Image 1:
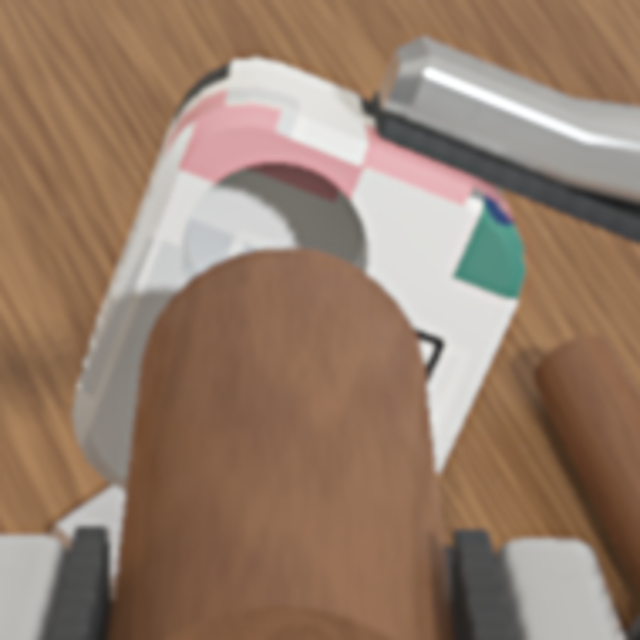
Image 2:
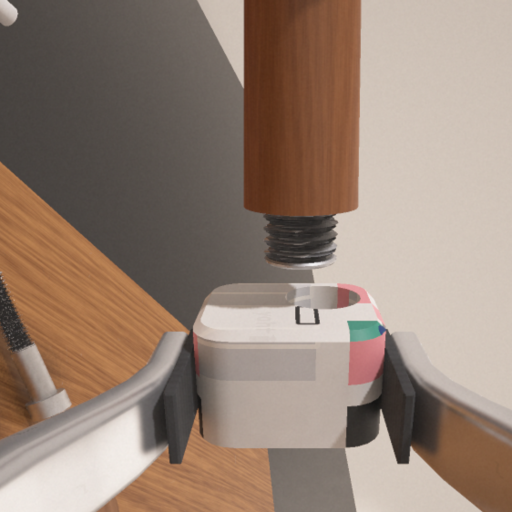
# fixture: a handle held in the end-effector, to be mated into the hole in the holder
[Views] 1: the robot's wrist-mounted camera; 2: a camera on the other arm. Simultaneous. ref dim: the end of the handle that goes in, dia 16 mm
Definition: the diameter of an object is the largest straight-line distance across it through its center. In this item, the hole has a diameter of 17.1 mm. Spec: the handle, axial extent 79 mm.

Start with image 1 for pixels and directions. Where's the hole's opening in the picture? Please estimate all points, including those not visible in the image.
[275, 255]

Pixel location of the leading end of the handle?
[283, 346]

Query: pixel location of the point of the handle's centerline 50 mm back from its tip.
[281, 566]

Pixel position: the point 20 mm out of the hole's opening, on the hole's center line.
[273, 316]

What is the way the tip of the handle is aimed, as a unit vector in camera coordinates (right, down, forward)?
[0.00, -0.39, 0.92]

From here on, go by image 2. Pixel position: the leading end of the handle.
[300, 260]

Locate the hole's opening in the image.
[322, 296]

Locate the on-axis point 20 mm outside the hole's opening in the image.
[324, 207]

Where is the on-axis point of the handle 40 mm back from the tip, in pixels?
[301, 55]

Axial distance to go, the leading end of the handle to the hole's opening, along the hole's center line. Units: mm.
9 mm

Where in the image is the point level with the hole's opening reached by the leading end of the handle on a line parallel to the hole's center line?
[300, 300]

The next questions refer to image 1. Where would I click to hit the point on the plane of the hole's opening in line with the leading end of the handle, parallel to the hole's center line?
[283, 318]

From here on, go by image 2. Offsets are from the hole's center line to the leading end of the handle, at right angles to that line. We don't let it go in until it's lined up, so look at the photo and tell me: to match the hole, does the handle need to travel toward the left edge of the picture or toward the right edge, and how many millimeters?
Toward the right edge, 5 mm

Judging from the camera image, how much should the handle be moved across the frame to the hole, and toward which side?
5 mm toward the right

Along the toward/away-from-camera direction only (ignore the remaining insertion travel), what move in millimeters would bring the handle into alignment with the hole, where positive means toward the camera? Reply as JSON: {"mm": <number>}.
{"mm": -3}

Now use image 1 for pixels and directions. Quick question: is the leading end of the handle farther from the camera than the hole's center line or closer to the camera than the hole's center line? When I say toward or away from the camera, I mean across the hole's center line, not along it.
farther

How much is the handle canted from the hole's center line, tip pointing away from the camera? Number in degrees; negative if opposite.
0
